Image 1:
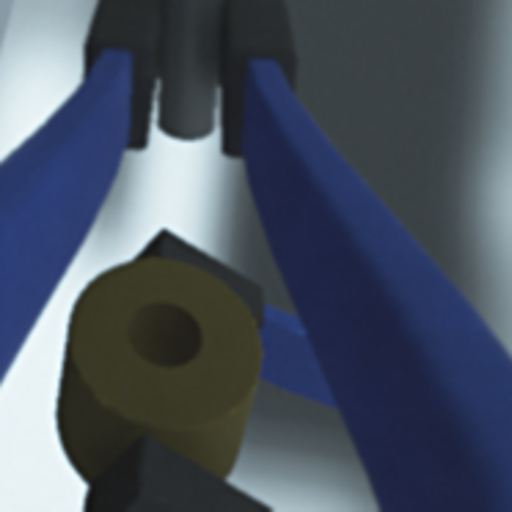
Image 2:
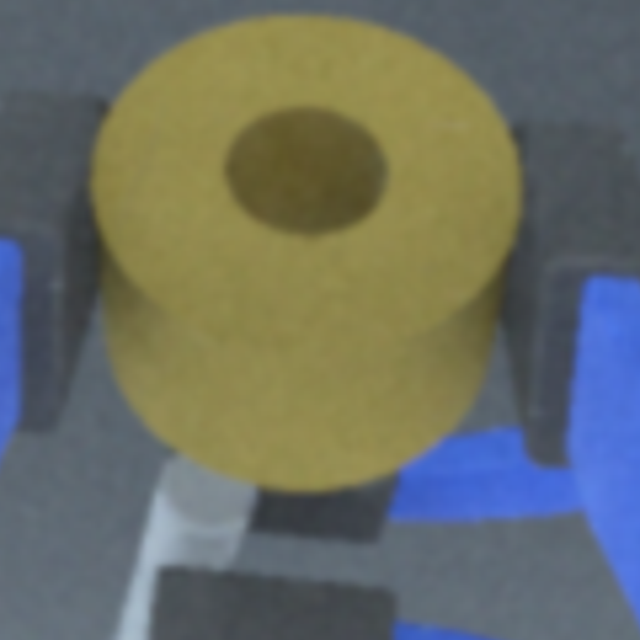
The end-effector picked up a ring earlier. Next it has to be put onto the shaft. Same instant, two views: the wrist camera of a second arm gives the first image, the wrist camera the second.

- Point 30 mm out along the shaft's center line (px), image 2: (257, 339)

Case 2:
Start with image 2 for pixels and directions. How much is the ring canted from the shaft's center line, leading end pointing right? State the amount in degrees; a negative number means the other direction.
+9
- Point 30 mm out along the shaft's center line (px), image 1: (175, 303)
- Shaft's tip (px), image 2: (209, 485)
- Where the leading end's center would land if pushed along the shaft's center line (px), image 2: (239, 475)
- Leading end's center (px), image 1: (165, 333)
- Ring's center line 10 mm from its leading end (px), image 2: (303, 232)
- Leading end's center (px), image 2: (298, 310)
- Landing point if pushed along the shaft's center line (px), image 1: (176, 137)
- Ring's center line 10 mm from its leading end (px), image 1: (155, 380)

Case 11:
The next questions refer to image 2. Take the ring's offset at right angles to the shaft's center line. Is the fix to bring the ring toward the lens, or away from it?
Toward the lens, 1.9 mm.

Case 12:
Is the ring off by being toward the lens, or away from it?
Away from the lens, 1.9 mm.
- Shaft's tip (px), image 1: (185, 129)

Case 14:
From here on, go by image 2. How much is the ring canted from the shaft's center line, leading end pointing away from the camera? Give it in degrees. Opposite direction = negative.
-4

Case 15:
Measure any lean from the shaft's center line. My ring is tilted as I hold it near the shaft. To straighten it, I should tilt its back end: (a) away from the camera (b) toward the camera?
b
